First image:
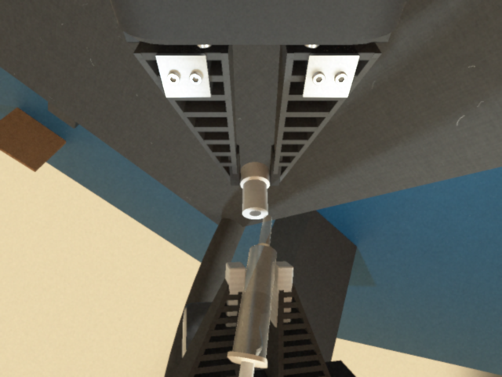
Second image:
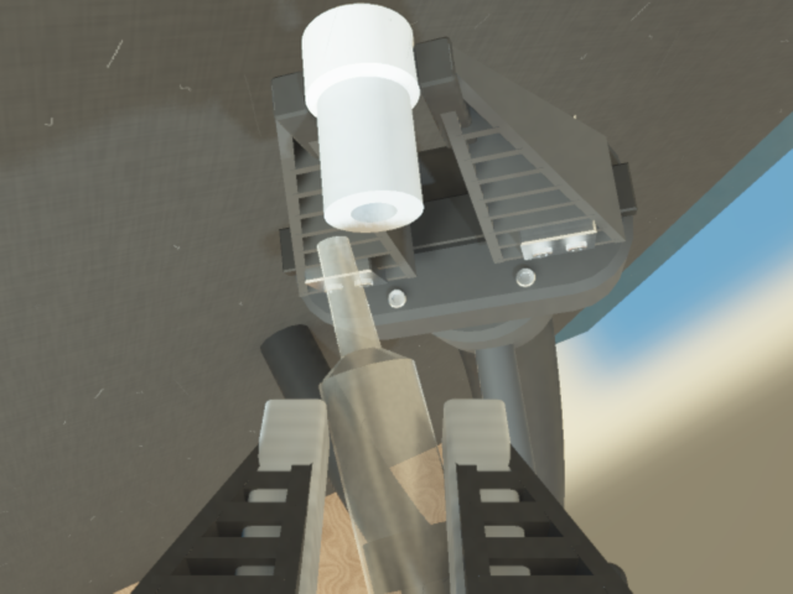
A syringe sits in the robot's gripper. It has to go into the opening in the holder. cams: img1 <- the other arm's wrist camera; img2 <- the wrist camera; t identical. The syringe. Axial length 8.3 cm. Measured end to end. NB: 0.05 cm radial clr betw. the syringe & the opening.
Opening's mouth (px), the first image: (255, 213)
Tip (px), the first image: (267, 217)
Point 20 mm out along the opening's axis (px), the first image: (255, 248)
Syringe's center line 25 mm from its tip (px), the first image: (261, 260)
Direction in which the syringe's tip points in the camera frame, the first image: [0.15, -0.79, 0.60]
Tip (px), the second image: (332, 242)
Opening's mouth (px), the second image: (373, 212)
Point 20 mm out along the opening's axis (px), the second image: (386, 348)
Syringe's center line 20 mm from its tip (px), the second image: (366, 374)
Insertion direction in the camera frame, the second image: [-0.10, -0.95, 0.30]
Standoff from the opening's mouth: 3 mm
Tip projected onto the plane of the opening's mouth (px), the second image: (331, 224)
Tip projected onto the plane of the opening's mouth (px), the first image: (267, 212)
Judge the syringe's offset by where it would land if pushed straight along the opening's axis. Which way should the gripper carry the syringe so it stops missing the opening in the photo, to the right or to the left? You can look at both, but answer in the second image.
It should carry it to the right.
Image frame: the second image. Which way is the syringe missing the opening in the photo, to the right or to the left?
It's missing it to the left.
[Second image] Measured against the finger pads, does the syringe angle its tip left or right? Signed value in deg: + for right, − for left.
-14.9
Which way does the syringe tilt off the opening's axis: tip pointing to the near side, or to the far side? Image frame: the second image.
Near side
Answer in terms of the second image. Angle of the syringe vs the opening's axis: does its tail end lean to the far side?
Yes
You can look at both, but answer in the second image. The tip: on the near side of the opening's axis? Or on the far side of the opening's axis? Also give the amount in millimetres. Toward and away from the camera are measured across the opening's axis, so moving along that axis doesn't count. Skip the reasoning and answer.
3 mm to the far side
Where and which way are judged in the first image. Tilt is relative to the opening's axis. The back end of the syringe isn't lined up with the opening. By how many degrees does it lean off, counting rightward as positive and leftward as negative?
-8.5°
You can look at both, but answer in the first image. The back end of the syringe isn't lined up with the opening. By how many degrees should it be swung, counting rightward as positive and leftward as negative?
+8.5°
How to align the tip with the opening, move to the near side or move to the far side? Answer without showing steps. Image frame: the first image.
Far side
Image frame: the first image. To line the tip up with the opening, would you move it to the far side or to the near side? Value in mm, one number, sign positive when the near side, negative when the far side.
-1
